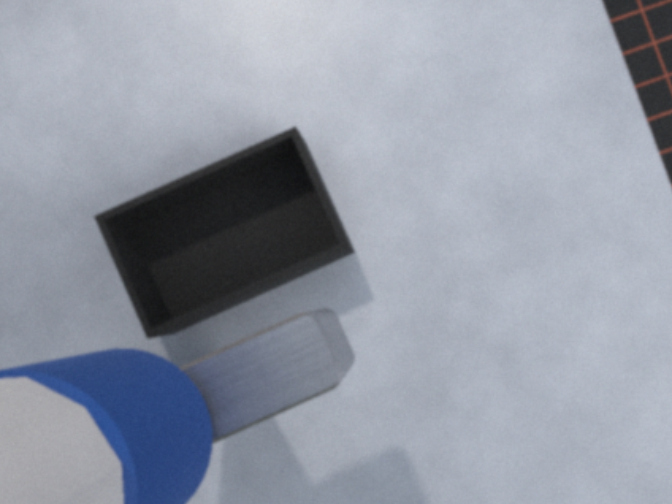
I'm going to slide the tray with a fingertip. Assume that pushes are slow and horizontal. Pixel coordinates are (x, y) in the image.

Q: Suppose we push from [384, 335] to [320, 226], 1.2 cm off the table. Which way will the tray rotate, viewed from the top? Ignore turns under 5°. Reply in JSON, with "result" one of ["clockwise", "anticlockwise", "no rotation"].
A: {"result": "anticlockwise"}
